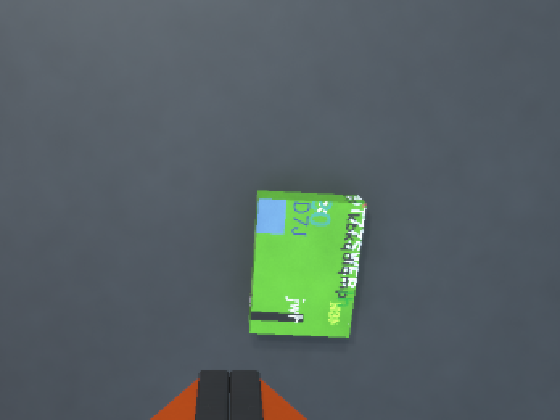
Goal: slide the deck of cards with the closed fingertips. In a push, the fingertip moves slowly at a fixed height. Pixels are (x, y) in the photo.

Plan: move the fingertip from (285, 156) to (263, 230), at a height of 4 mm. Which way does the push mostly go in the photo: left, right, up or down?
down

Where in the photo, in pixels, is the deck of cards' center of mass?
(303, 264)

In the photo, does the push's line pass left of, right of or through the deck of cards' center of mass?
Left of it

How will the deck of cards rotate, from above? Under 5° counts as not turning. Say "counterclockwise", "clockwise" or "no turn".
counterclockwise
